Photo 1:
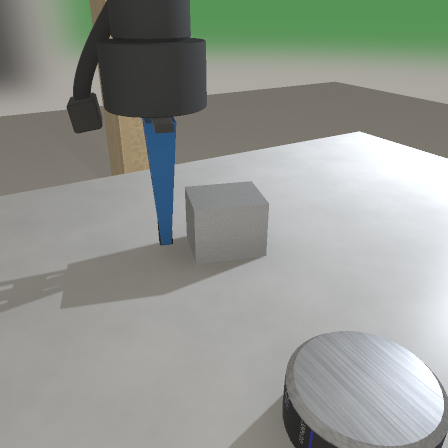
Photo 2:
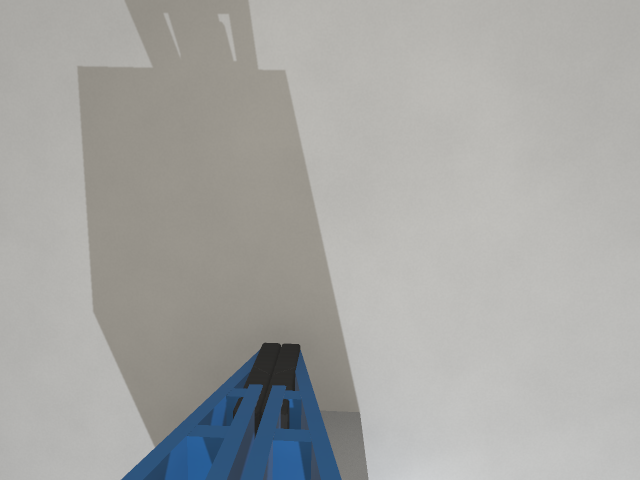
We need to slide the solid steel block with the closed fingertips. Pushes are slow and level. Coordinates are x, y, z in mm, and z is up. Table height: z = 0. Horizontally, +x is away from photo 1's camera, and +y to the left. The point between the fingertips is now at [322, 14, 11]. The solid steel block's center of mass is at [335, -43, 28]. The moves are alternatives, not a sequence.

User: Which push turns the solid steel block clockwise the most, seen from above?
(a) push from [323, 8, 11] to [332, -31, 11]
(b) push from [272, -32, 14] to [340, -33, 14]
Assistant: (b)

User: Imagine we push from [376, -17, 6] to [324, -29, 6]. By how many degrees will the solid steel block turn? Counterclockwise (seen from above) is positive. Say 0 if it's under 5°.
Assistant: 38

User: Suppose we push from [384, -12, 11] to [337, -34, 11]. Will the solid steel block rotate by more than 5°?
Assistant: Yes.

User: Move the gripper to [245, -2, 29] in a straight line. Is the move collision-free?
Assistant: Yes

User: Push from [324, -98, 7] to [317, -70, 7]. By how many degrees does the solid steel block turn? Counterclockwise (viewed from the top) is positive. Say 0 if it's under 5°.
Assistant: -6

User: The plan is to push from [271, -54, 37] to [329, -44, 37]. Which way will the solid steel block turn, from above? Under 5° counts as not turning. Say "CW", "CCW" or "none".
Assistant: none

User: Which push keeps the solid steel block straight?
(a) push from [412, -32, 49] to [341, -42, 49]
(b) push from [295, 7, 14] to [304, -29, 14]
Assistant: (a)

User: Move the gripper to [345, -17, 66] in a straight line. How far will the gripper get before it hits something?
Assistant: About 34 mm

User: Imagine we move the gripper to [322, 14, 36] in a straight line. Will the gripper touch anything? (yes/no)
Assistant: no

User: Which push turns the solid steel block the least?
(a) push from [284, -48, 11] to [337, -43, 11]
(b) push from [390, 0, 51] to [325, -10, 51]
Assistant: (a)
